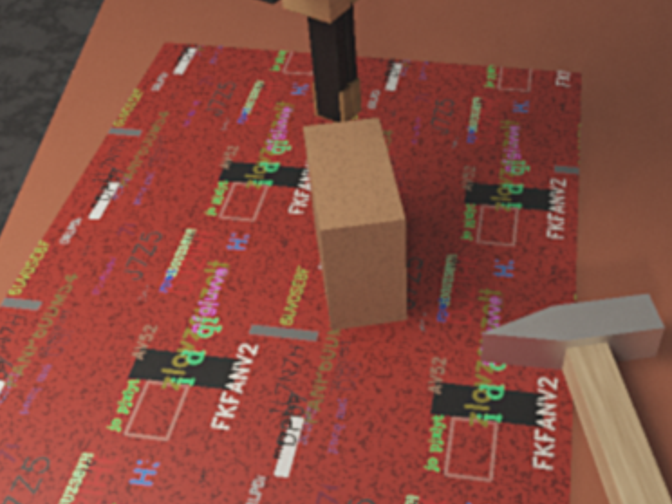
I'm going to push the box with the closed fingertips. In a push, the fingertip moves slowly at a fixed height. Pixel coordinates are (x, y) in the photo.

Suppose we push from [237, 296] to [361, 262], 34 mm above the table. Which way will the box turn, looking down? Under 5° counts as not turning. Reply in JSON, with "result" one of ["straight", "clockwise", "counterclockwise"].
{"result": "counterclockwise"}
